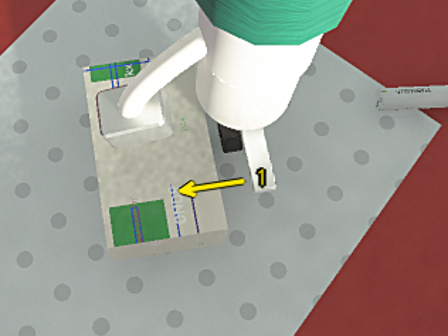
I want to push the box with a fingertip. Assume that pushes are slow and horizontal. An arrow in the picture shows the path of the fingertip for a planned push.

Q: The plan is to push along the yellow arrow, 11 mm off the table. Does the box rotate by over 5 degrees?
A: Yes
